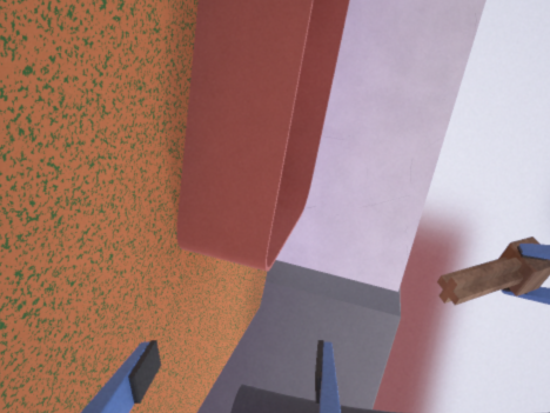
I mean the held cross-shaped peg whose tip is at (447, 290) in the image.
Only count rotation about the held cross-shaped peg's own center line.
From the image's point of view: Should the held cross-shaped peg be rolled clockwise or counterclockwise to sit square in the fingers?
Counterclockwise
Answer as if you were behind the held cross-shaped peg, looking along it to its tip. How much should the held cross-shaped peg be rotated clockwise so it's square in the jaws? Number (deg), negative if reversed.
9
